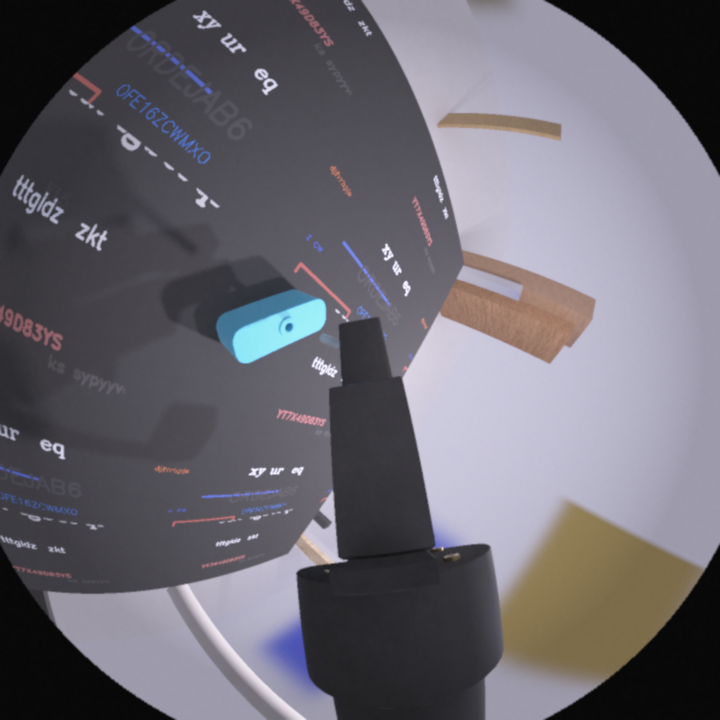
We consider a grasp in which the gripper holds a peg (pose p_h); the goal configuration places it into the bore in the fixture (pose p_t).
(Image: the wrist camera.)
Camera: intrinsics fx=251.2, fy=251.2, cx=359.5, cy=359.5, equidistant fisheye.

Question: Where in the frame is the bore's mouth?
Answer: (289, 327)
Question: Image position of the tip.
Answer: (323, 338)
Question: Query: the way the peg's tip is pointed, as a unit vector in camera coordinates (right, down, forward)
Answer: [-0.64, -0.28, 0.71]
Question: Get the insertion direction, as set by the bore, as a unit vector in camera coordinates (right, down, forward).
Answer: [-0.74, -0.41, 0.53]
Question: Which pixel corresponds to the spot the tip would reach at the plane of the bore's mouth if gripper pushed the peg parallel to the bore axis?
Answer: (301, 325)
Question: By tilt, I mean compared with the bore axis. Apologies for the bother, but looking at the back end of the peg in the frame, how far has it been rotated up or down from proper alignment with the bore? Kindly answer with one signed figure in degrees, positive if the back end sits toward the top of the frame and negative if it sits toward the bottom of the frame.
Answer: +4°
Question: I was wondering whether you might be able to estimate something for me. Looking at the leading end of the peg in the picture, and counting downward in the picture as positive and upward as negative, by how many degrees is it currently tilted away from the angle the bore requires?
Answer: +4°
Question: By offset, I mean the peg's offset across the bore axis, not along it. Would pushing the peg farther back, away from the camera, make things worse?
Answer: Yes
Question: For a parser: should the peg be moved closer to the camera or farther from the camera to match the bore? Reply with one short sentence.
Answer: It should be moved closer to the camera.
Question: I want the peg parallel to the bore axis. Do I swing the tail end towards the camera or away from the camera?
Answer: Away
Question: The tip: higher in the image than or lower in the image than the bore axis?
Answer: Higher
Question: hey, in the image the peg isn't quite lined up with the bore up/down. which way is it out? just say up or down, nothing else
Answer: up
